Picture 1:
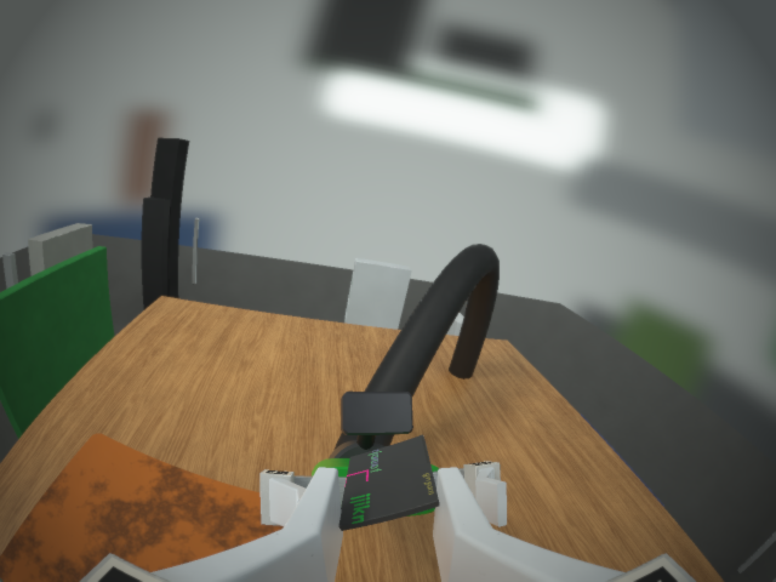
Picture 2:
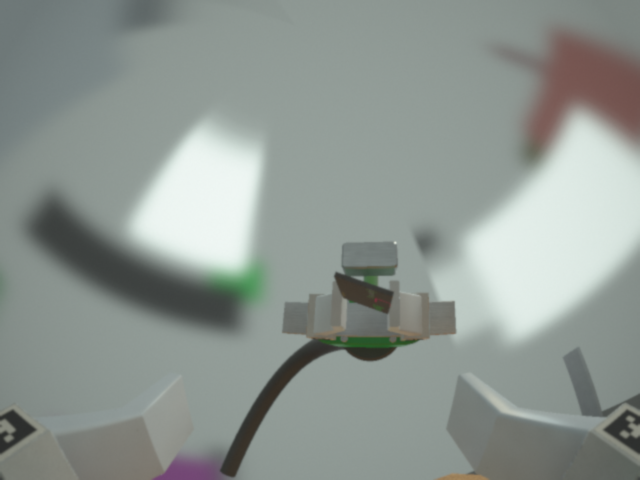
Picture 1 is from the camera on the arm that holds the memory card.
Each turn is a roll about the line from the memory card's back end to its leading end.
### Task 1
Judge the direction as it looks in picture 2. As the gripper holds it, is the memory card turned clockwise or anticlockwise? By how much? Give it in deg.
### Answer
Clockwise, 20°
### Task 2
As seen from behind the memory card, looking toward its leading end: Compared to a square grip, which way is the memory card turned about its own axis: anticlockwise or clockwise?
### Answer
Anticlockwise
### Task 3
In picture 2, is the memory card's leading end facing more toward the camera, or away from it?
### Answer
Toward
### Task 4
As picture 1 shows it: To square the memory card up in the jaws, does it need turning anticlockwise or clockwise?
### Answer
Clockwise
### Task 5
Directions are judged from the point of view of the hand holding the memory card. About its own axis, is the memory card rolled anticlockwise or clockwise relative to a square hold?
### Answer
Anticlockwise
